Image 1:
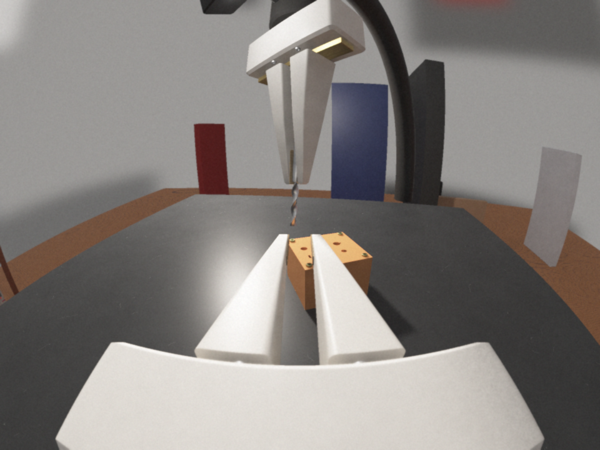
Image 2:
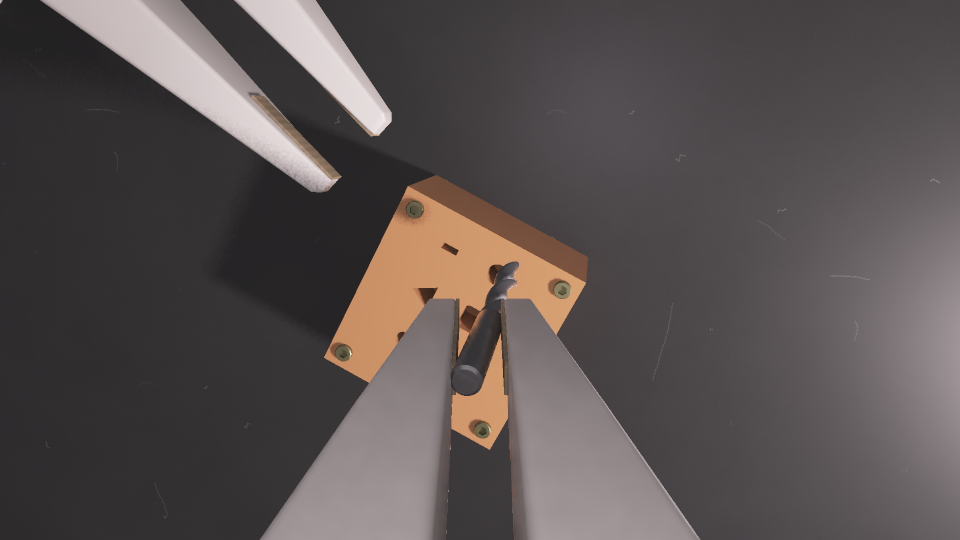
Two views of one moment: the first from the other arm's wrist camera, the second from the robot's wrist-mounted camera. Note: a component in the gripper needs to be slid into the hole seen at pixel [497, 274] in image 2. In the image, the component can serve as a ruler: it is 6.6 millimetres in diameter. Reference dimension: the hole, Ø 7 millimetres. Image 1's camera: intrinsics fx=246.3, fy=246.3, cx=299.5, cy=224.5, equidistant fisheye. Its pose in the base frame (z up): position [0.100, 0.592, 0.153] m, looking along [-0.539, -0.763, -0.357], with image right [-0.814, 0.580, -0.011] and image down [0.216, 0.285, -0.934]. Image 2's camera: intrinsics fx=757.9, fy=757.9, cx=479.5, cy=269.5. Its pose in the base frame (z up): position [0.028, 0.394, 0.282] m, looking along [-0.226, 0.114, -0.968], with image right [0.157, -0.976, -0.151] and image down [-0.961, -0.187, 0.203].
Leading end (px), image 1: (293, 225)
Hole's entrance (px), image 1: (303, 248)
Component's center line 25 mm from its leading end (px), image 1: (294, 199)
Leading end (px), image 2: (511, 270)
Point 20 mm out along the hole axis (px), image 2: (488, 288)
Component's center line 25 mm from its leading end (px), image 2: (499, 298)
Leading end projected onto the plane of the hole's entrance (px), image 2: (519, 254)
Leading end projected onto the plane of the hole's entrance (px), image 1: (293, 248)
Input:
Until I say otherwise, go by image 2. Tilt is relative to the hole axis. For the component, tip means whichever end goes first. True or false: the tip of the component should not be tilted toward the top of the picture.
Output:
True
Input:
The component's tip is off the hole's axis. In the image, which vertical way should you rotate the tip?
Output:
Down
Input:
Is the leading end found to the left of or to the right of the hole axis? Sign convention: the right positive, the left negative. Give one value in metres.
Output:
0.0071
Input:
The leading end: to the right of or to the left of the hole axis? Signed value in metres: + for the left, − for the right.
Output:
-0.0071
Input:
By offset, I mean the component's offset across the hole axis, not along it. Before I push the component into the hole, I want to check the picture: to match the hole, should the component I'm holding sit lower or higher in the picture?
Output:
lower
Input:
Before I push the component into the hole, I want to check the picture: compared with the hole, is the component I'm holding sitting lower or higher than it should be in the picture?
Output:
higher
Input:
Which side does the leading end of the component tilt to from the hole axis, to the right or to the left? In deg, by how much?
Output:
0 degrees
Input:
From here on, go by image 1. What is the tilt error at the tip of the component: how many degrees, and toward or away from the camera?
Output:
3° toward the camera
